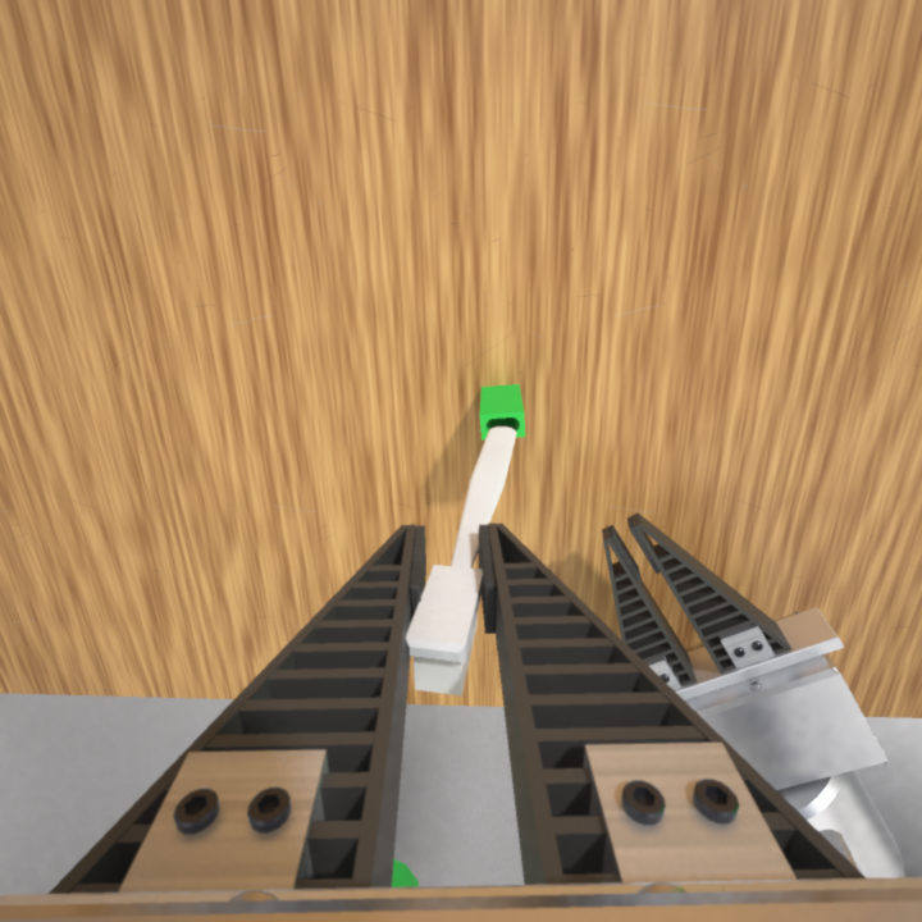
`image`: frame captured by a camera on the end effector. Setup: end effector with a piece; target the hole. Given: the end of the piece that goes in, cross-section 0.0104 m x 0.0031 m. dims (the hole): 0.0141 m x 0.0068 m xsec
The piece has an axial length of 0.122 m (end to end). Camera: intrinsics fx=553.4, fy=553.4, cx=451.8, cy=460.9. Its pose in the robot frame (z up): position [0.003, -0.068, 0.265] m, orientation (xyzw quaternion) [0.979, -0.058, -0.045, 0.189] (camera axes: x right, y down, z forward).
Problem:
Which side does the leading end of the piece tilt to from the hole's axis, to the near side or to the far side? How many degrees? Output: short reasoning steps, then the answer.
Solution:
If it were straight, the piece would be seen about 19° from end-on
It's seen about 20° from end-on
Its rear end leans 20 - 19 = 1° to the far side, so its leading end points to the near side
Final answer: Near side, 1°

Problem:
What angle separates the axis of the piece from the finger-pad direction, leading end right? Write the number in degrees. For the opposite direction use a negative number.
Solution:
11

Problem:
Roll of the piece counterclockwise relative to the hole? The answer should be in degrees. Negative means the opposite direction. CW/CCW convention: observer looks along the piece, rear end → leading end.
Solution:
-5

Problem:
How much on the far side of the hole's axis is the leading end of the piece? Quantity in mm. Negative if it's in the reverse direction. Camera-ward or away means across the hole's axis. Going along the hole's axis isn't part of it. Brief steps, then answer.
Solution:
Leading end at [503, 429], hole at [502, 425]
Gap along the axis ≈ 19.5 mm
Pushed straight in, it lands at [502, 414]
Its miss has a component of 11.6 px to the near side
Scale that way ≈ 2.31 px/mm
Offset = 11.6 / 2.31 = 5.0 mm
Final answer: -5.0

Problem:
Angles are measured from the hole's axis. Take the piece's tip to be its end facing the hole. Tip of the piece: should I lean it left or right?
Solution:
Left.

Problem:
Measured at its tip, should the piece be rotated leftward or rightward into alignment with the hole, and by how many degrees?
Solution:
Leftward, 7°

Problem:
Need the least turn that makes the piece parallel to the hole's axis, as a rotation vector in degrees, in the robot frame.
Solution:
[0, 7, 0]

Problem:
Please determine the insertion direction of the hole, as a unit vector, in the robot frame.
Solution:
[0.00, 0.00, -1.00]

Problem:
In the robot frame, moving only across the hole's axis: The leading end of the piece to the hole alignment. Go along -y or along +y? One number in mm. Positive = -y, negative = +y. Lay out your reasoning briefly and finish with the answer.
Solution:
Move right ≈ -0.2 mm, along [1.00, -0.04, 0.00]
Move to the far side ≈ 5.0 mm, along [-0.04, -1.00, 0.00]
y: -0.2 × -0.04 + 5.0 × -1.0 = -5.0 mm
Final answer: 5.0

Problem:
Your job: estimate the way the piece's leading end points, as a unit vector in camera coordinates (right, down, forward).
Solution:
[0.18, -0.38, 0.91]

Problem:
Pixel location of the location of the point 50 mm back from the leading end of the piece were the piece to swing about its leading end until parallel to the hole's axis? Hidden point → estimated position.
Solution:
[506, 484]

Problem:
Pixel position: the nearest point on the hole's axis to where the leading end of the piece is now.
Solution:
[503, 442]

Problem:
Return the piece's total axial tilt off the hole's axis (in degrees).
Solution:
7°
